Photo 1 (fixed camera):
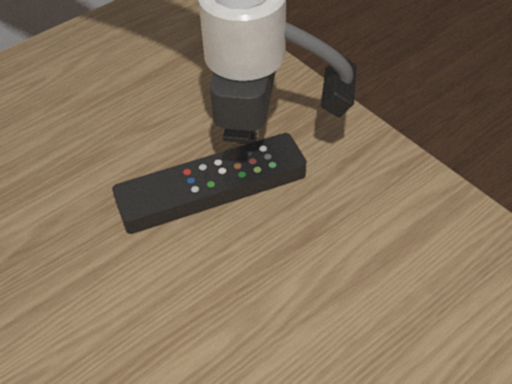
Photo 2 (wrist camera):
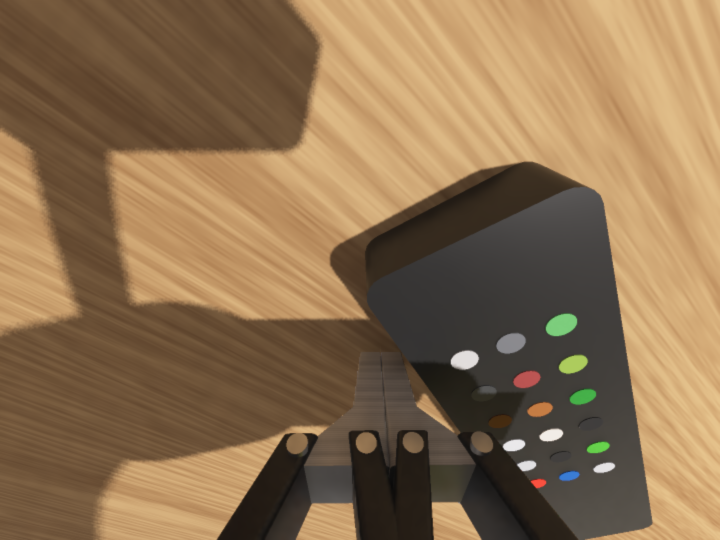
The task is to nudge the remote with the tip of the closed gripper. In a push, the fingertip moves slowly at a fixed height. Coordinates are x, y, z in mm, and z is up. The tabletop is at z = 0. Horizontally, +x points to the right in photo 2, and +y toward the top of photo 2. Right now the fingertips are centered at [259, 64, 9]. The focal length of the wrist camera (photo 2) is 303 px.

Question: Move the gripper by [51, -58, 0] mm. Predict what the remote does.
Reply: It slides along with almost no turn.

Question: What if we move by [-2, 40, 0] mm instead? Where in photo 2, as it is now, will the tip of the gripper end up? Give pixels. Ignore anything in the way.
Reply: [378, 266]
